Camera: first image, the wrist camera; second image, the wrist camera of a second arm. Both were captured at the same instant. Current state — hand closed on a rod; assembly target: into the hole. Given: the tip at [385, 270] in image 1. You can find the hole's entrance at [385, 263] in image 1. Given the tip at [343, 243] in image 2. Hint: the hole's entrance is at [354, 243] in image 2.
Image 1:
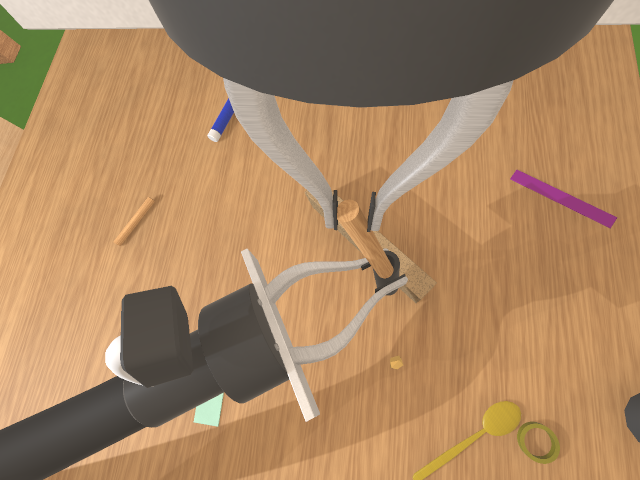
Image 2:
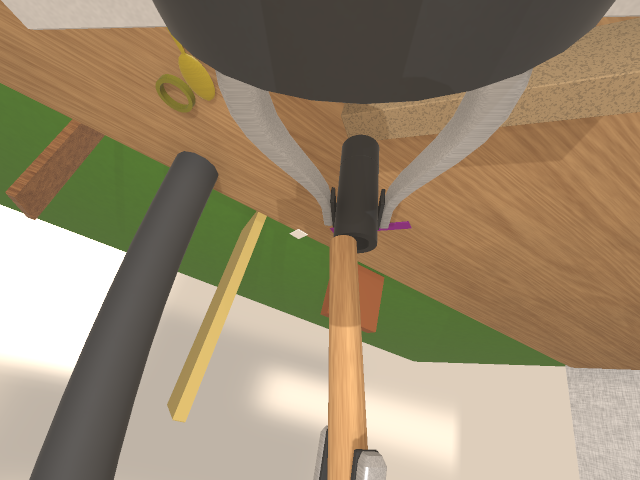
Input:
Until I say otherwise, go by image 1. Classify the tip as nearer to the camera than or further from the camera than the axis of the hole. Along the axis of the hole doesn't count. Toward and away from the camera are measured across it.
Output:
Nearer

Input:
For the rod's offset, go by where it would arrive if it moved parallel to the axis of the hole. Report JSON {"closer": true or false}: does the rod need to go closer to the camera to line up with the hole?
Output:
{"closer": false}

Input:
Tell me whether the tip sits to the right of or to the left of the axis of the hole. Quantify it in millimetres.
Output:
1.0 mm left

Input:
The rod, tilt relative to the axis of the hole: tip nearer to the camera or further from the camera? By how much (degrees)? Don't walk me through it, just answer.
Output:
1 degree nearer

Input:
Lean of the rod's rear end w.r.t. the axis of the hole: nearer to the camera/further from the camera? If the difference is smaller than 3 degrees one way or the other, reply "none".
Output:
none

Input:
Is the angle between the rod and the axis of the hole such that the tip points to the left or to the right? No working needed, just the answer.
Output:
Right
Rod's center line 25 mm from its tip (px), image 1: [376, 257]
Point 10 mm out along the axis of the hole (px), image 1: [385, 258]
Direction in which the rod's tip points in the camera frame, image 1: [0.38, 0.38, 0.84]
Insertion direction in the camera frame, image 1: [0.22, 0.38, 0.90]
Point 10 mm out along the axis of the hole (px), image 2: [353, 264]
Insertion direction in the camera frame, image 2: [0.10, -0.89, 0.44]
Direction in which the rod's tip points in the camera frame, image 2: [0.02, -0.82, 0.57]
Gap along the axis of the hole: 1.9 mm
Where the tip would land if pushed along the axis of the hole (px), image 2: [343, 239]
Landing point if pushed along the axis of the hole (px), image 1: [385, 271]

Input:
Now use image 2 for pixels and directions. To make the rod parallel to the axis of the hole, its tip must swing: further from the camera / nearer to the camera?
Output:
Nearer

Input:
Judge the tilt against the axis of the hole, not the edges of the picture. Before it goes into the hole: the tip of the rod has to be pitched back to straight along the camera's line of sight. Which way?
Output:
Toward the lens
